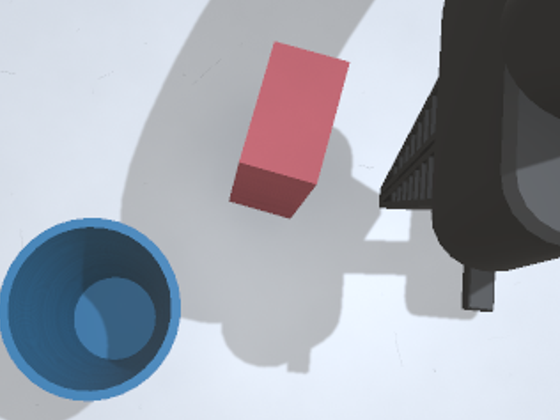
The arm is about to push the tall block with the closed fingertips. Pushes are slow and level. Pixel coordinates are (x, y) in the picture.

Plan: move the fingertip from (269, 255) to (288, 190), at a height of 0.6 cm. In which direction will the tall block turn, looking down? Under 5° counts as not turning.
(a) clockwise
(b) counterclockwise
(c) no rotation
b
